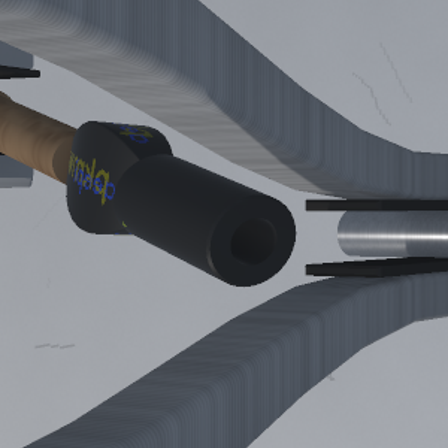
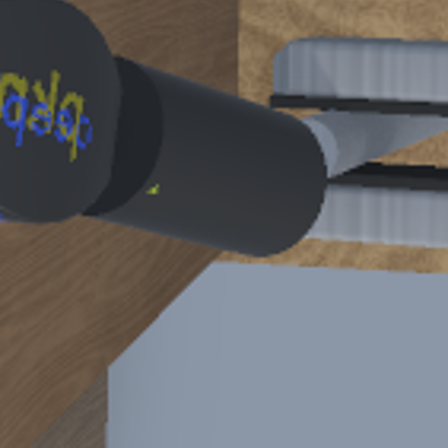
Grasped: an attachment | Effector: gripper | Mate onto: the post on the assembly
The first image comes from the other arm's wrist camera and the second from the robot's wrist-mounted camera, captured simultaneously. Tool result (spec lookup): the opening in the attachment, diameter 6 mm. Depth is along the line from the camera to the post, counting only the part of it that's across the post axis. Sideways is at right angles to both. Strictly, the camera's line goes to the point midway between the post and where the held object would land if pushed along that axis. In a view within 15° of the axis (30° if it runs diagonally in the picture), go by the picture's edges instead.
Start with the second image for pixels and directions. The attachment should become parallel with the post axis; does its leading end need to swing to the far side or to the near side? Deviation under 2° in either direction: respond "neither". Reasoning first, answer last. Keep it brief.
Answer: Leading end at [265, 183]
30 mm back along its center line: [34, 116]
If it were straight, that would be at [132, 233]
The difference has a component of 65.1 px to the far side
At about 13.65 px/mm, that's 65.1 / 13.65 = 4.8 mm
Its tail end leans asin(4.8 / 30) = 9° that way, so its leading end points to the near side
=> far side

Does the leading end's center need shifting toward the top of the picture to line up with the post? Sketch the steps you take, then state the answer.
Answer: Leading end at [265, 183], post at [306, 151]
Gap along the axis ≈ 13.7 mm
Pushed straight on, it lands at [313, 165]
Its miss has a component of 16.2 px toward the bottom of the picture
Scale that way ≈ 11.96 px/mm
Offset = 16.2 / 11.96 = 1.4 mm
=> yes

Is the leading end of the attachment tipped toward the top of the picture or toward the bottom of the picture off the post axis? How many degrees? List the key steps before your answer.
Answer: Leading end at [265, 183]
30 mm back along its center line: [34, 116]
If it were straight, that would be at [132, 233]
The difference has a component of 145.4 px toward the top of the picture
At about 14.87 px/mm, that's 145.4 / 14.87 = 9.8 mm
Its tail end leans asin(9.8 / 30) = 19° that way, so its leading end points toward the bottom of the picture
=> down, 19°
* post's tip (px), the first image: [352, 232]
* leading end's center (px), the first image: [254, 241]
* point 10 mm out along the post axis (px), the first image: [283, 232]
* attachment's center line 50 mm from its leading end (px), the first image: [64, 152]
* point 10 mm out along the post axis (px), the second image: [271, 163]
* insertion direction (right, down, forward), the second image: [0.35, 0.03, 0.94]
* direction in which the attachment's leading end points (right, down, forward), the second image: [0.57, 0.27, 0.77]
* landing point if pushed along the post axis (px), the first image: [348, 243]
